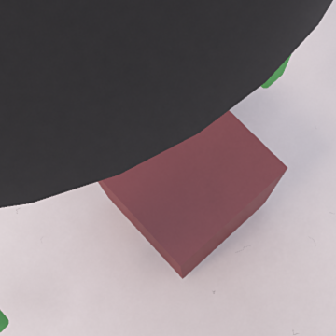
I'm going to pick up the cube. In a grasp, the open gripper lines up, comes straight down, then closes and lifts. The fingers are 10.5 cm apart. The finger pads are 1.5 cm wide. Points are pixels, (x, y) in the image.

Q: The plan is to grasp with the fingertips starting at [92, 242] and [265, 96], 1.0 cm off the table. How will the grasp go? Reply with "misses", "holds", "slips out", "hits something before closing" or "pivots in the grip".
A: holds
